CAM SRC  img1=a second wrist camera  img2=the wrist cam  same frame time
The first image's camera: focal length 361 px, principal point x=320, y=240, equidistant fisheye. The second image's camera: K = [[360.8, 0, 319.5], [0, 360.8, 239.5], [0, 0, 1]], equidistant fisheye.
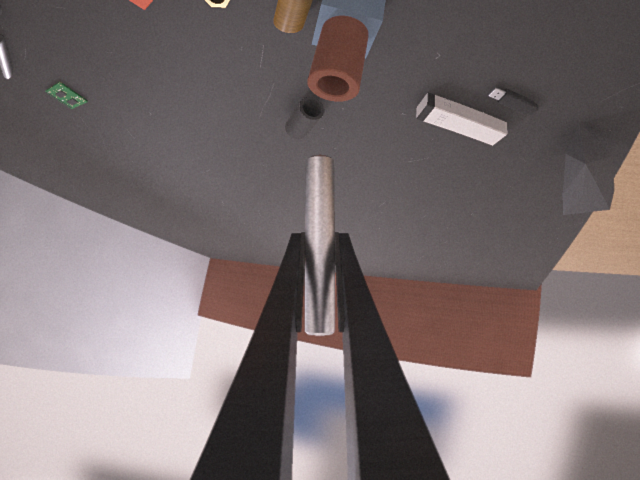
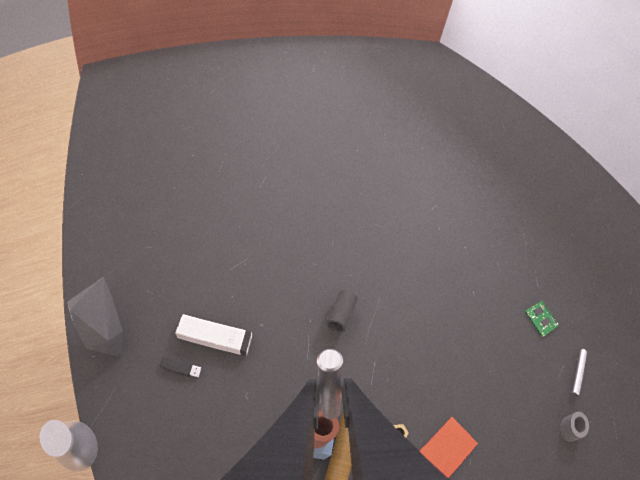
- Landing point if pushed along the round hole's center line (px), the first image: x=334, y=90
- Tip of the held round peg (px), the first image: x=320, y=158
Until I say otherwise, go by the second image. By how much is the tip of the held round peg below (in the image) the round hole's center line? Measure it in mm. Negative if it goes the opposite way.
-2
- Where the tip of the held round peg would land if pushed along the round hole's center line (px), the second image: x=321, y=422
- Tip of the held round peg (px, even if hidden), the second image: x=331, y=411
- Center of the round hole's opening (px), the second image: x=322, y=426
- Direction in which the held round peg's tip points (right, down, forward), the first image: [0.00, -0.99, 0.12]
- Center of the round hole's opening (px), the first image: x=333, y=86
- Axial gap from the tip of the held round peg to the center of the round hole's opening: 28 mm
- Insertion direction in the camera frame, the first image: [0.18, -0.96, 0.23]
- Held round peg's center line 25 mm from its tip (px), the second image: x=330, y=391
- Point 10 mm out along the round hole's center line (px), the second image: x=325, y=422
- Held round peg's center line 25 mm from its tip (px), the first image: x=320, y=234
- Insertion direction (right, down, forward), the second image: [-0.15, 0.64, 0.75]
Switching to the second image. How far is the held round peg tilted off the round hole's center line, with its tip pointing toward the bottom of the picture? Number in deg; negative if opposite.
6.4
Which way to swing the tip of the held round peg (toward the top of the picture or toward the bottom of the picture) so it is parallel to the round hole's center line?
Up
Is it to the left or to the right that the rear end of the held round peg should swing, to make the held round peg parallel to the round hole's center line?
Right
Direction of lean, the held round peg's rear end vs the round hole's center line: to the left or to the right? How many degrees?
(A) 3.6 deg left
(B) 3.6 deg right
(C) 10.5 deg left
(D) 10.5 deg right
C
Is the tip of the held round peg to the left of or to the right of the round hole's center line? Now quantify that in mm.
1 mm left
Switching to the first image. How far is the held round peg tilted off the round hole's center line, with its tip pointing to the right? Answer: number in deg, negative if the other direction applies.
-11.0
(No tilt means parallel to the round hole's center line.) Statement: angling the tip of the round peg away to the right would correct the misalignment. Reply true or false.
true
